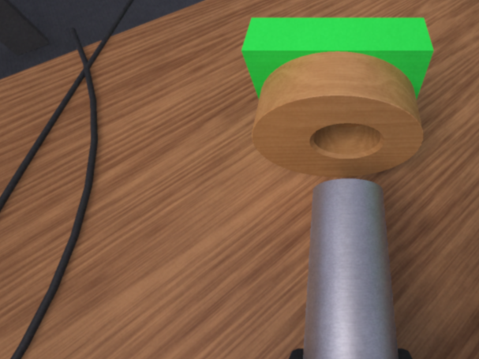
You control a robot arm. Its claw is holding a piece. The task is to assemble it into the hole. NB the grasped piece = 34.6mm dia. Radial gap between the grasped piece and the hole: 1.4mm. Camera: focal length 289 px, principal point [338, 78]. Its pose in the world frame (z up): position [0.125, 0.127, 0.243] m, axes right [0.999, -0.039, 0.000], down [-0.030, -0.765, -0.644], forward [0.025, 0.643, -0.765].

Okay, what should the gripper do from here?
It's lined up and straight, so guide it straight in.
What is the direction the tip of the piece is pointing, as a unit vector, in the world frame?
[0.04, 1.00, 0.00]
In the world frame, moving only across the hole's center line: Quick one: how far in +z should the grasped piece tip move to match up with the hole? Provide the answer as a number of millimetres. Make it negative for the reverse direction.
0.5
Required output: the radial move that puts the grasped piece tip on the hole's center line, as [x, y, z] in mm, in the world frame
[0.0, 0.0, 0.5]
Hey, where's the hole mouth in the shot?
[346, 142]
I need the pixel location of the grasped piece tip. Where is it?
[347, 191]
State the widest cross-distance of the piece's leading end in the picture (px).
70 px
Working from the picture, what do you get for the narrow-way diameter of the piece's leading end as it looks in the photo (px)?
24 px
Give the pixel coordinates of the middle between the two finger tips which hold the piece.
[350, 355]
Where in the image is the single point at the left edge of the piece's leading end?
[313, 191]
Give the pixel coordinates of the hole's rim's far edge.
[347, 157]
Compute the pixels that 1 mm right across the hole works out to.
1.8
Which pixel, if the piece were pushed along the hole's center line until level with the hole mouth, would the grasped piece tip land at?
[346, 143]
